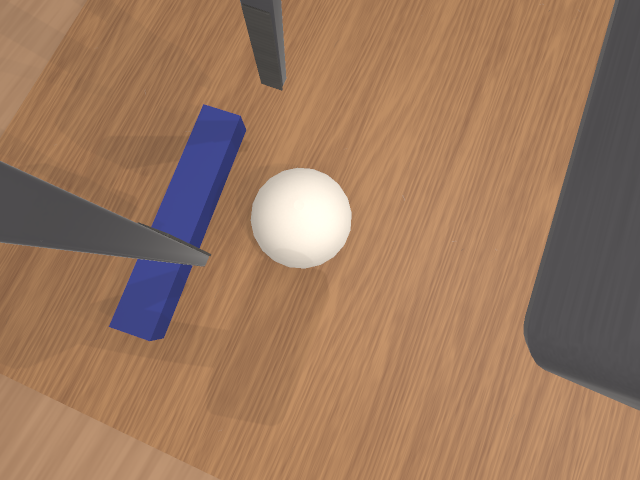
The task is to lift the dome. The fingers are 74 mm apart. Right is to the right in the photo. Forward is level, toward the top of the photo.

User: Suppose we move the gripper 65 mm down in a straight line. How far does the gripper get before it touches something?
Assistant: About 52 mm
